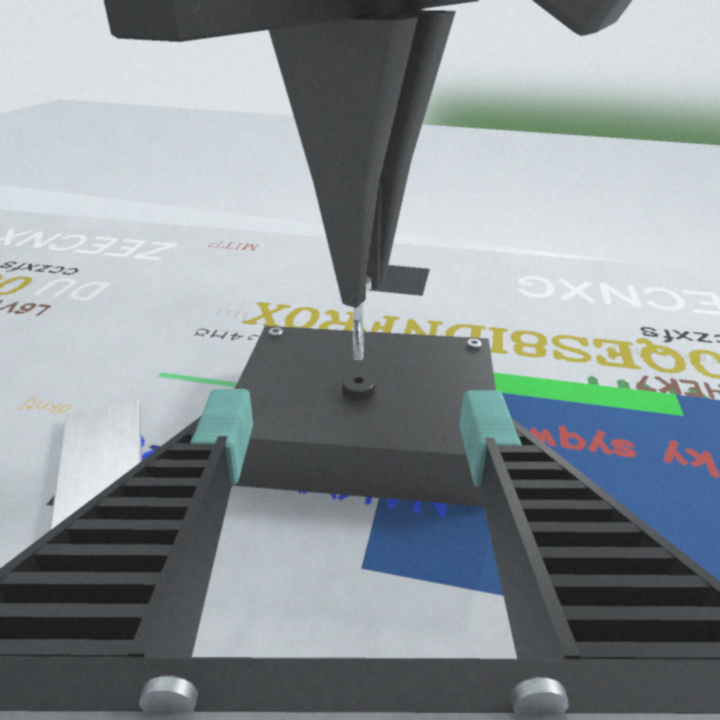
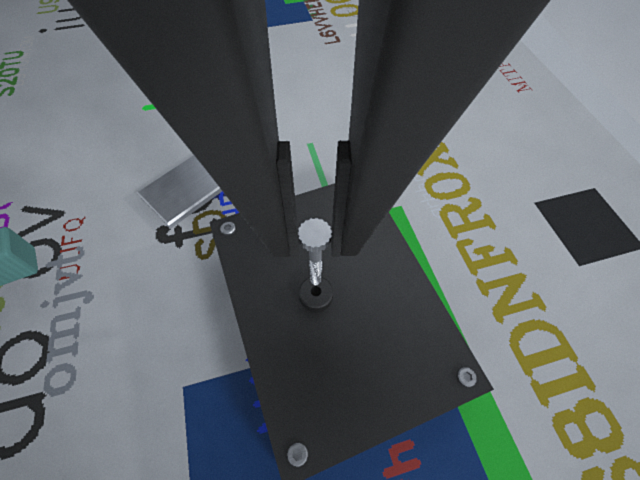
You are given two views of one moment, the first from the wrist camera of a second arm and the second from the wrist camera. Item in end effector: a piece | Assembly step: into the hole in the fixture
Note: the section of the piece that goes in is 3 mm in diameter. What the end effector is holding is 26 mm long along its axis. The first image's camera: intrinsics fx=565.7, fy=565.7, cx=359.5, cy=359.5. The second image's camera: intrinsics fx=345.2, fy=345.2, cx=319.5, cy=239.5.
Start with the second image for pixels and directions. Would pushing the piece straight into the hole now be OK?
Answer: Yes. It's lined up and straight, so push it straight in.
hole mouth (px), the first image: [358, 380]
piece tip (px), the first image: [358, 357]
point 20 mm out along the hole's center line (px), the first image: [358, 324]
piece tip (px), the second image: [315, 280]
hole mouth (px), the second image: [316, 291]
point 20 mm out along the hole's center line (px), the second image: [315, 261]
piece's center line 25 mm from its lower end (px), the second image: [314, 234]
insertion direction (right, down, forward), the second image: [0.00, 0.49, 0.87]
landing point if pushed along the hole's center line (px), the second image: [316, 291]
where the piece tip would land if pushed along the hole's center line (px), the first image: [358, 380]

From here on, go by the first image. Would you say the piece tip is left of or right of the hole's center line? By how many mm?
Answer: 0.0 mm
